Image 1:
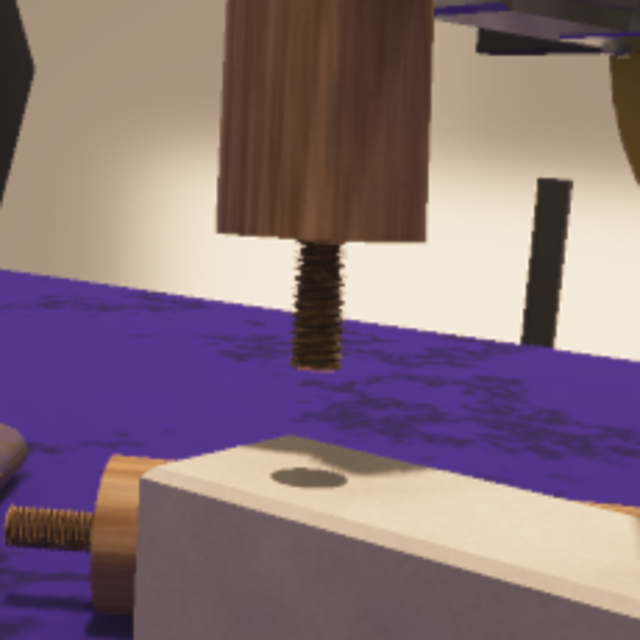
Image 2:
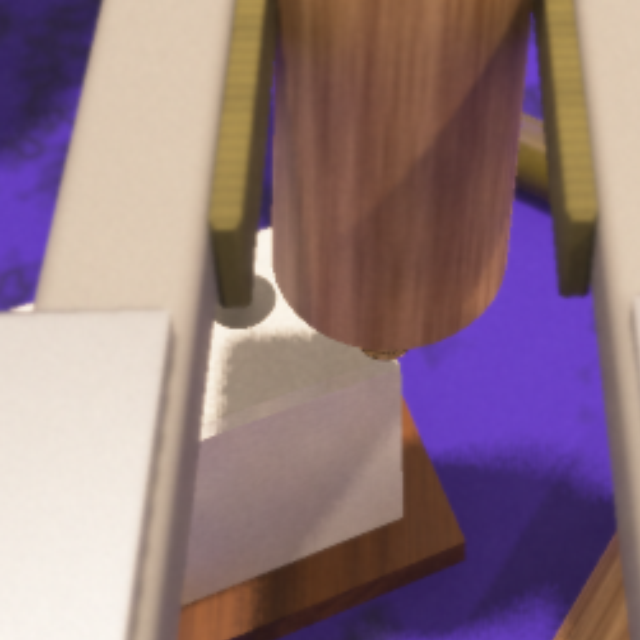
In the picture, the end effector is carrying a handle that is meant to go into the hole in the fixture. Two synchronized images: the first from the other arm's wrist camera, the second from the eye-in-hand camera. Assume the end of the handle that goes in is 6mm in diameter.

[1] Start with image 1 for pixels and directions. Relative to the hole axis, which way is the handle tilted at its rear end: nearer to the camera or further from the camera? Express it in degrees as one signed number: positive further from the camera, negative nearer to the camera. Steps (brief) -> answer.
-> If it were straight, the handle would be seen about 80° from end-on
It's seen about 82° from end-on
Its rear end leans 82 - 80 = 2° further from the camera, so its bottom points nearer to the camera
Answer: 2

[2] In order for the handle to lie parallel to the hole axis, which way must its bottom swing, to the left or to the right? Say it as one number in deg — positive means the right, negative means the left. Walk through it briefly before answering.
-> Bottom at x=315, y=367
30 mm back along its center line: x=327, y=79
If it were straight, that would be at x=336, y=79
The difference has a component of 8.6 px to the left
At about 9.76 px/mm, that's 8.6 / 9.76 = 0.9 mm
Its rear end leans asin(0.9 / 30) = 2° that way, so its bottom points to the right
Answer: -2

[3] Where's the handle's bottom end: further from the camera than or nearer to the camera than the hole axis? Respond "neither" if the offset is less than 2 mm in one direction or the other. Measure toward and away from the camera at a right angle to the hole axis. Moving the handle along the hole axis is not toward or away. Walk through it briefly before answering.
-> Image 1: bottom at x=315, y=367, hole at x=309, y=478
Image 2: bottom at x=385, y=336, hole at x=242, y=300
Let g be the gap along the axis, d the offset away from image 1's camera, and s the offset to the right in image 1
s ≈ -0.1 mm
In image 1 it looks 11.9 mm out along the axis: 0.97 g + 0.26 d = 11.9
In image 2 it looks -5.9 mm out along the axis: 0.6 g - 0.56 d - 0.58 s = -5.9
Solving: g = 7.3 mm, d = 18.5 mm
Answer: further

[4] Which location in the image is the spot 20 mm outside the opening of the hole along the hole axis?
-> x=324, y=264

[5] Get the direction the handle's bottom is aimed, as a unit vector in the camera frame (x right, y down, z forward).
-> [-0.05, 0.98, 0.17]

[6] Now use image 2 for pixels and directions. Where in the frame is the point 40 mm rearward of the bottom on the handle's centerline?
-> x=402, y=53

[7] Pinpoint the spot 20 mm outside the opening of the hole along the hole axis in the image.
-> x=227, y=178

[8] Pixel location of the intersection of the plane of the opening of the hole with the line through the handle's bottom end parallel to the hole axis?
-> x=386, y=378

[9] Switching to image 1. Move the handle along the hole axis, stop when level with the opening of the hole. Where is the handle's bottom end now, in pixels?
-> x=311, y=433

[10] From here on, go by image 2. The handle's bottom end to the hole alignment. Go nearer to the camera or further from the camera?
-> further

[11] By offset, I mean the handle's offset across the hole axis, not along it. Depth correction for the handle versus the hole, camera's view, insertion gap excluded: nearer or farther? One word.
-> farther
